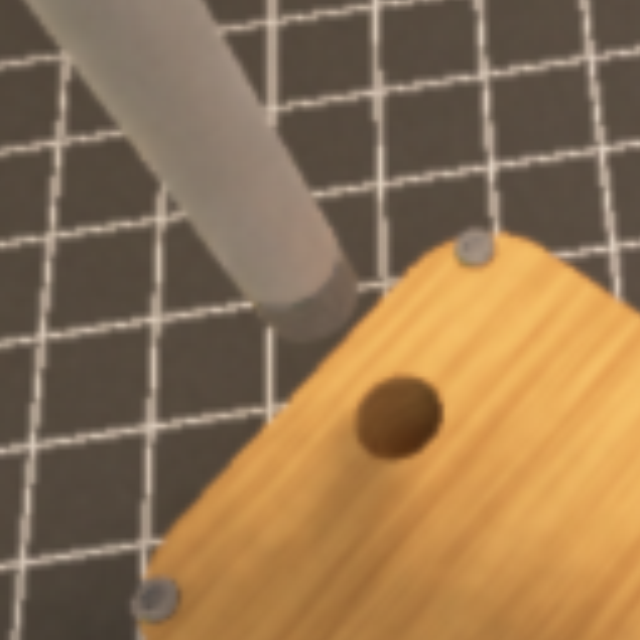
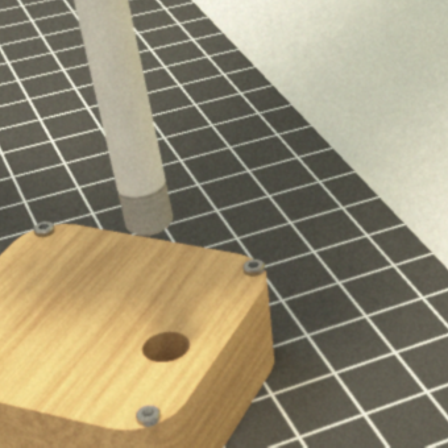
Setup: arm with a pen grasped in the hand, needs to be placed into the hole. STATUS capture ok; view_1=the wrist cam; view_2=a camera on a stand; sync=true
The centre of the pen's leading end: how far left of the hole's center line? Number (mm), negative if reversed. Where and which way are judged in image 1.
0
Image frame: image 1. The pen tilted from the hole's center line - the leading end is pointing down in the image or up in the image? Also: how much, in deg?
Up, 2 degrees
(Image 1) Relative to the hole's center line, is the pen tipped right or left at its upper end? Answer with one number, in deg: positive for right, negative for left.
3
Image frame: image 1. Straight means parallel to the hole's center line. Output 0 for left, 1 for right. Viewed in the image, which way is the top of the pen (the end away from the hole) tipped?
1
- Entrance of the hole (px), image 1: [398, 417]
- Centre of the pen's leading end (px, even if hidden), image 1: [311, 299]
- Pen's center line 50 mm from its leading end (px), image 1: [147, 45]
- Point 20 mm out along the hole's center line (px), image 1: [353, 354]
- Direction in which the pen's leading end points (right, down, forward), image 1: [0.02, 0.45, 0.89]
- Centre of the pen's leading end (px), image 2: [150, 224]
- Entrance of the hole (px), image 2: [166, 346]
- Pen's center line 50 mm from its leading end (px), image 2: [105, 21]
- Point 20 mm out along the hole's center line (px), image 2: [156, 278]
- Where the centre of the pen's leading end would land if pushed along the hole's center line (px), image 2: [167, 347]
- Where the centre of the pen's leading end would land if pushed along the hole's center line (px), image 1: [396, 416]
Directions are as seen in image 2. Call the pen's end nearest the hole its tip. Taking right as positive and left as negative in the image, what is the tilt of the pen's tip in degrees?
4°
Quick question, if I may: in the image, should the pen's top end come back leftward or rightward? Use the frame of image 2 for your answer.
It should come back 4° rightward.
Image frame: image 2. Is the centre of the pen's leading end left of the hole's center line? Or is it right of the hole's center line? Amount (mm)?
0 mm
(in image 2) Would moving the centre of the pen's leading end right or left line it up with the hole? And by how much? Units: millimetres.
0 mm
